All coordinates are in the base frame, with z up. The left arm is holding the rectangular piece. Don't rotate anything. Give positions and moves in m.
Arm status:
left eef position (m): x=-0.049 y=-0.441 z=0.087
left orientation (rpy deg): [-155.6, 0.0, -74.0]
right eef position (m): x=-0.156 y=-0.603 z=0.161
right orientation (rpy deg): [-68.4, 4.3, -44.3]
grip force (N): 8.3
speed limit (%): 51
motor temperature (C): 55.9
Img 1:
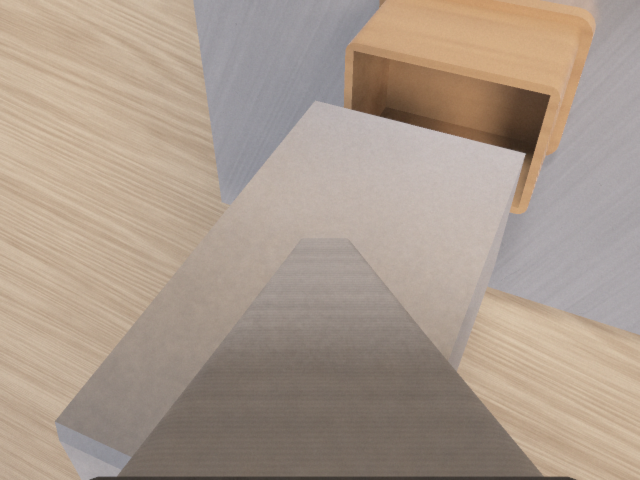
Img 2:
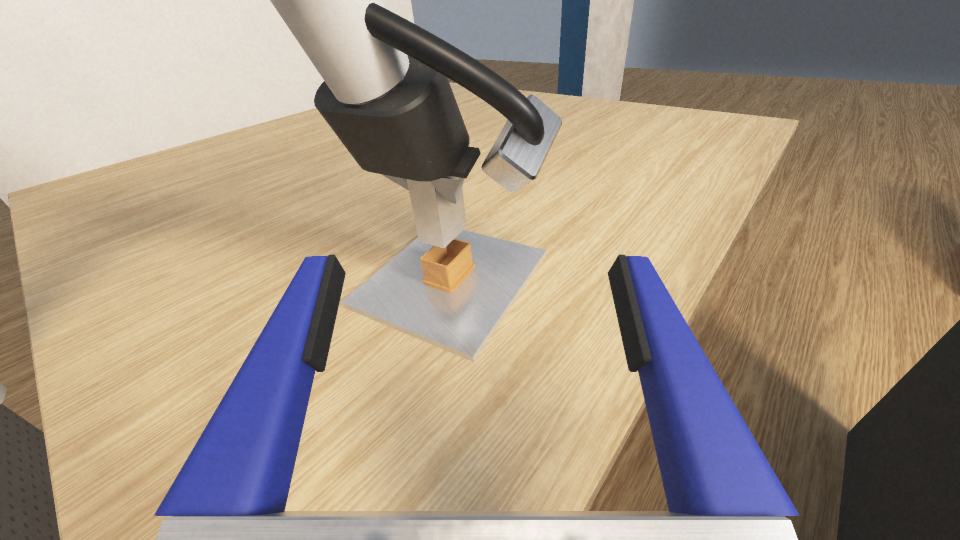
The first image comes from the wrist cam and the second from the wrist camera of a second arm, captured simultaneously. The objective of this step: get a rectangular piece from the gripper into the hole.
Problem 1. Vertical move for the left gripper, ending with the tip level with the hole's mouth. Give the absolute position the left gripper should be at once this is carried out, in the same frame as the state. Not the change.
x=-0.049 y=-0.441 z=0.070
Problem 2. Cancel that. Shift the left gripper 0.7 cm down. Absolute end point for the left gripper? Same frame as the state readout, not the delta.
x=-0.049 y=-0.441 z=0.080
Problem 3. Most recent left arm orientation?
[-155.6, 0.0, -74.0]
